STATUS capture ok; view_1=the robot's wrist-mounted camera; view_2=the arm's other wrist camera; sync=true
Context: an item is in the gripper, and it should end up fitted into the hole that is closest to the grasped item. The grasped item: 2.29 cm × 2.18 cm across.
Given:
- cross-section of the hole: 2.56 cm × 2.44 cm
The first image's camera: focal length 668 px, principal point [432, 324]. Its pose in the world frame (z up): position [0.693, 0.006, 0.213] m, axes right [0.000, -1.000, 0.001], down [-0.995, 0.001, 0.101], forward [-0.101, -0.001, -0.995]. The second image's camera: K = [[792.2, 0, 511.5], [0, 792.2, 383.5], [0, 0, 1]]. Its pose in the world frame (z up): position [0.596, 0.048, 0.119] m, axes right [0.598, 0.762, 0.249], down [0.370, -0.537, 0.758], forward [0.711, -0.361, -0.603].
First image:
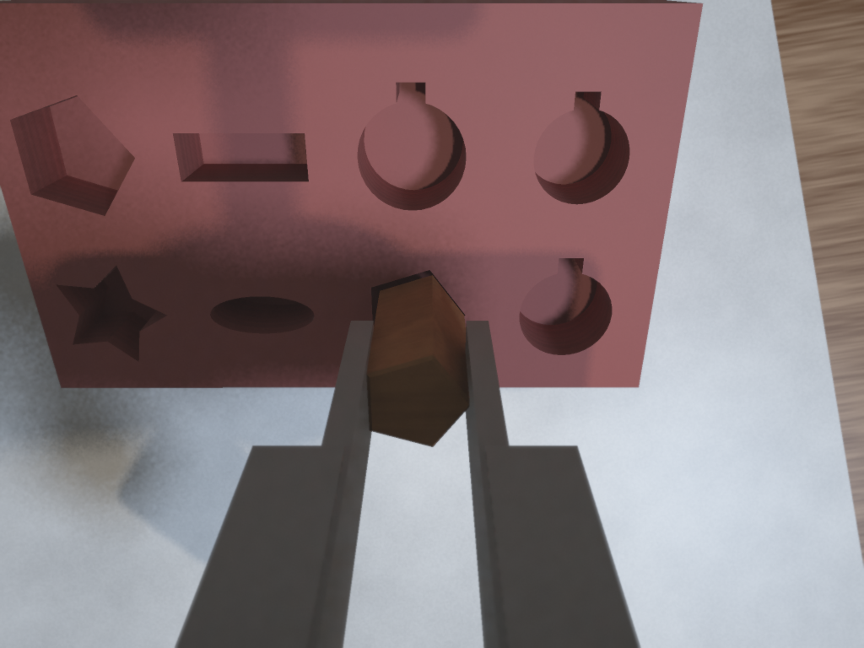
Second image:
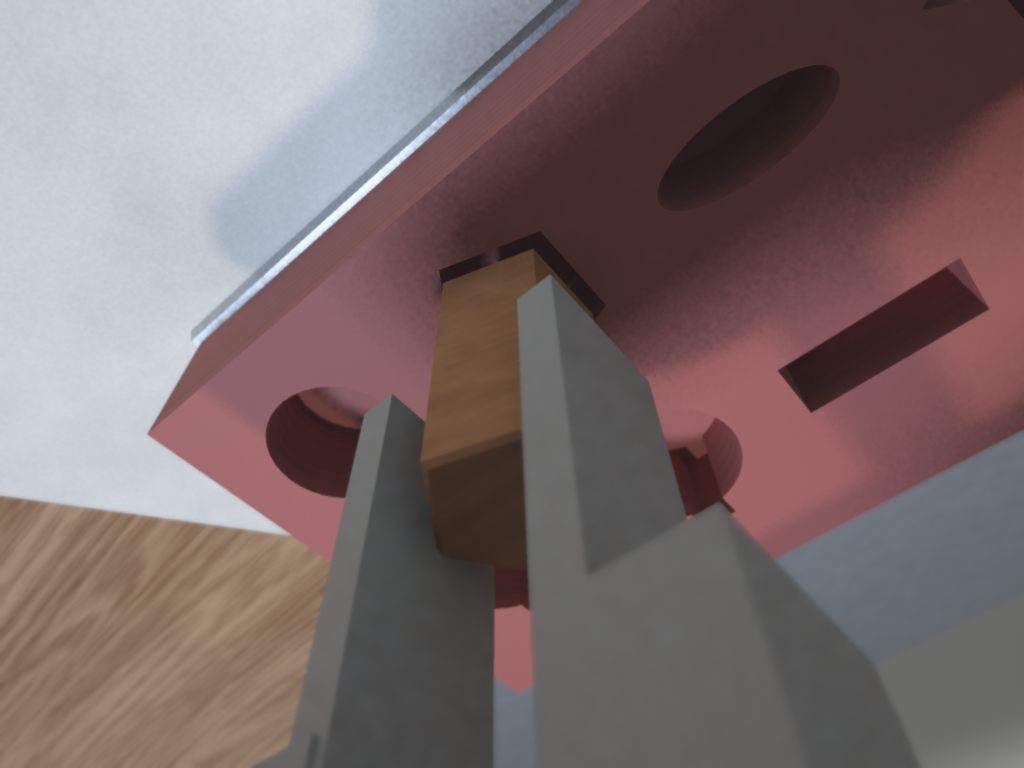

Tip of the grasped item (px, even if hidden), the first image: [418, 314]
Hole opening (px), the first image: [413, 315]
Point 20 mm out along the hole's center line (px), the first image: [412, 353]
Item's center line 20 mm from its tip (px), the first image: [416, 352]
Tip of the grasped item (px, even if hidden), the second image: [513, 317]
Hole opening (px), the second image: [517, 311]
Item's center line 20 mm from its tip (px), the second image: [515, 394]
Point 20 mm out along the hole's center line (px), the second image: [520, 387]
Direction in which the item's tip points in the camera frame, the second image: [-0.01, -0.57, 0.82]
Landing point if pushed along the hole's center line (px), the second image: [513, 317]
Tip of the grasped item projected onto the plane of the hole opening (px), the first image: [418, 314]
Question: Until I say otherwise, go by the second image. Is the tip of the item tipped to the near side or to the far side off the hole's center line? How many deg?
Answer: 0°
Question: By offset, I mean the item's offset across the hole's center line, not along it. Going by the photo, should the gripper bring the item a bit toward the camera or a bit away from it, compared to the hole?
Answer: A bit toward the camera, 1 mm.
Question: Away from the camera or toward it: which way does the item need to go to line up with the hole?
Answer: toward
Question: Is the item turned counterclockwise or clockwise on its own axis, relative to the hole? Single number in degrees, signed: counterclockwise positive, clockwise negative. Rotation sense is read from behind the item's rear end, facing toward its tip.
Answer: 0
